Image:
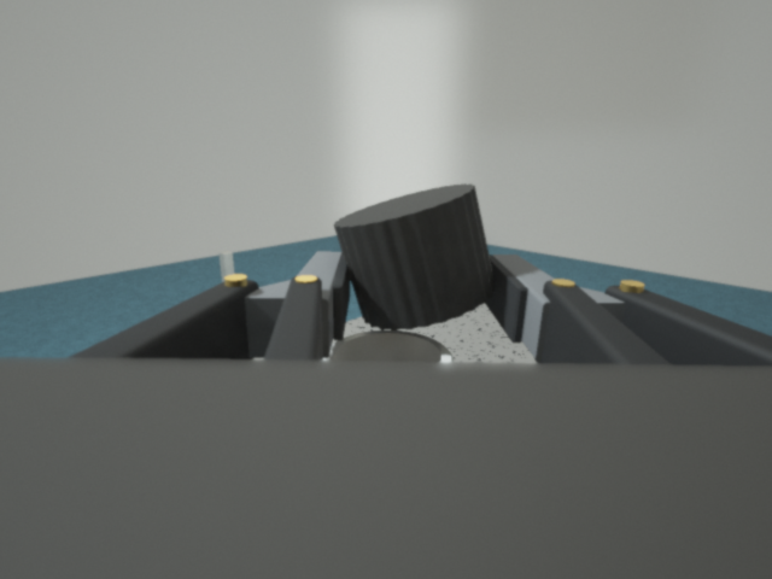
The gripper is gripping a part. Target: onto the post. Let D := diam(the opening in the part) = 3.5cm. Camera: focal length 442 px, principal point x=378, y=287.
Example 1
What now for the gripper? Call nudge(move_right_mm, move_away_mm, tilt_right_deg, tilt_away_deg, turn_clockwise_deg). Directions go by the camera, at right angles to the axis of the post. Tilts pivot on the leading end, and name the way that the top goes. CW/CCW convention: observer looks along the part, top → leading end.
nudge(-10.6, -18.1, 15, 2, 0)

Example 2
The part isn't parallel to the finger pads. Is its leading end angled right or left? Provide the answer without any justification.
right

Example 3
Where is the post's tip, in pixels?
x=387, y=354

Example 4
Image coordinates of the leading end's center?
x=427, y=298

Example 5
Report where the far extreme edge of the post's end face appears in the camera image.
x=390, y=330

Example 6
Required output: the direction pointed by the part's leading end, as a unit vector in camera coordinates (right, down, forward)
[0.27, 0.92, 0.29]

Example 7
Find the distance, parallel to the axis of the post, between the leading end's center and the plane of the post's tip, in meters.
0.0094 m

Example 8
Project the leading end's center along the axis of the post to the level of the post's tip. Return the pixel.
x=426, y=328
